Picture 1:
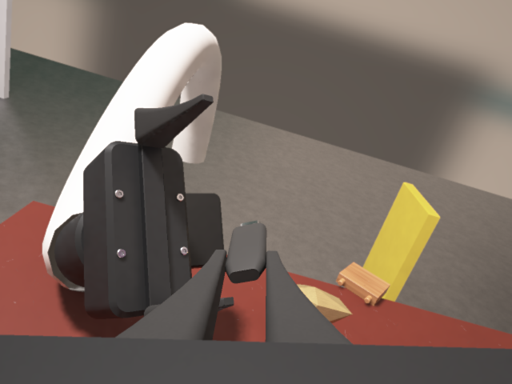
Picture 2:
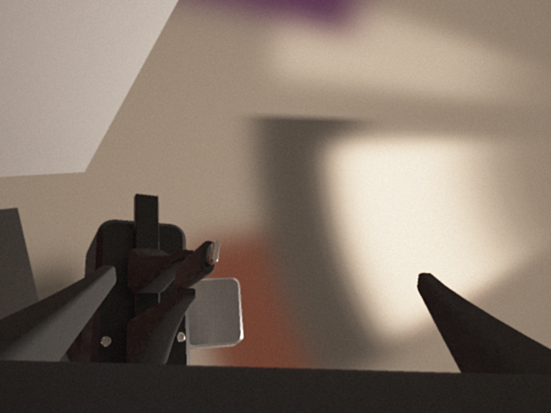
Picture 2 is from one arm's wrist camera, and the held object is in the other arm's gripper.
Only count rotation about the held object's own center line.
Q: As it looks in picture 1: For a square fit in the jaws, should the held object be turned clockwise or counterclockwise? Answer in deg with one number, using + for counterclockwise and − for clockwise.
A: -12

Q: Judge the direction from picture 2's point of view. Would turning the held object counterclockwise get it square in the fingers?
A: Yes

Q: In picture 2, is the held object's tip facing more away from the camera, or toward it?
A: Toward

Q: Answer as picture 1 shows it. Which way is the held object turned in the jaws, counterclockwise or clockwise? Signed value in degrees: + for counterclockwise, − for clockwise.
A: 12

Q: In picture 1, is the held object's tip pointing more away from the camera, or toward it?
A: Away
